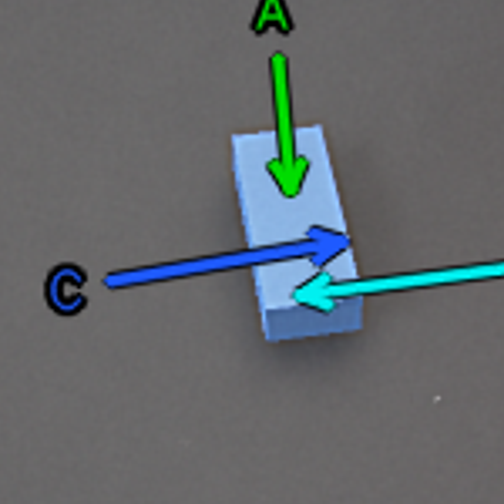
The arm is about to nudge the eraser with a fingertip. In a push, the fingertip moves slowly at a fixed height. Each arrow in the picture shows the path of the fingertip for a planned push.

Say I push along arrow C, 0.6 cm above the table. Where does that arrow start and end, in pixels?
From [110, 281] to [341, 242]

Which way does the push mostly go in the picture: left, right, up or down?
right

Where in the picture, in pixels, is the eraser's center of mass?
[294, 229]

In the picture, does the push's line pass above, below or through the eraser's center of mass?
Below it

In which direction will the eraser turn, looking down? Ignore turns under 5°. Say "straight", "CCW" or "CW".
CCW
